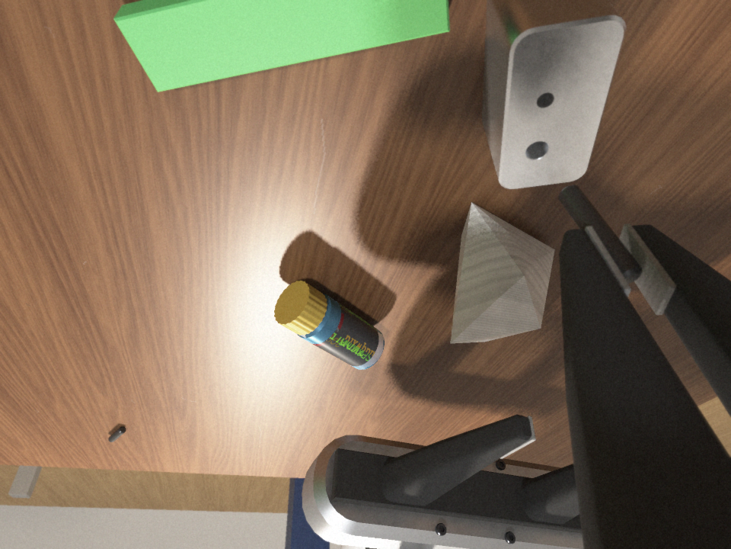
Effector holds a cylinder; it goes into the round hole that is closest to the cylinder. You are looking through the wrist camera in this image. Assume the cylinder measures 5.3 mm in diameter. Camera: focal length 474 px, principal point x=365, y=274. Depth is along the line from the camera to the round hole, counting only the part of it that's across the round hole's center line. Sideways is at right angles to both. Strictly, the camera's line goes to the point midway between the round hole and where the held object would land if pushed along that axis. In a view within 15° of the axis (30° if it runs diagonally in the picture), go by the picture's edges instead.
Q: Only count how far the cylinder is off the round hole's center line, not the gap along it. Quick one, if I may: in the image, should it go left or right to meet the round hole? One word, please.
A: left

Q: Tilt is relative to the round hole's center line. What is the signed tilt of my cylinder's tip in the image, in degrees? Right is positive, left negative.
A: -11°

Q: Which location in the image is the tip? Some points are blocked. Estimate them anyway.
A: x=567, y=191

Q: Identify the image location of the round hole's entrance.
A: x=537, y=150

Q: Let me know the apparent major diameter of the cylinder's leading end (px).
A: 16 px

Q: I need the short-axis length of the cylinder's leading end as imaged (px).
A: 8 px

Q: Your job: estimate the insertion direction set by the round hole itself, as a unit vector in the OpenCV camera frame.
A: [-0.02, -0.80, 0.61]

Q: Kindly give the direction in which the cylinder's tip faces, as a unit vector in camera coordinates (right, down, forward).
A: [-0.24, -0.77, 0.59]

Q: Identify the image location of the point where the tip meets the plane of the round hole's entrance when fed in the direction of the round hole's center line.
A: x=548, y=145

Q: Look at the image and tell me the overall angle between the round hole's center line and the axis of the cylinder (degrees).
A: 13°
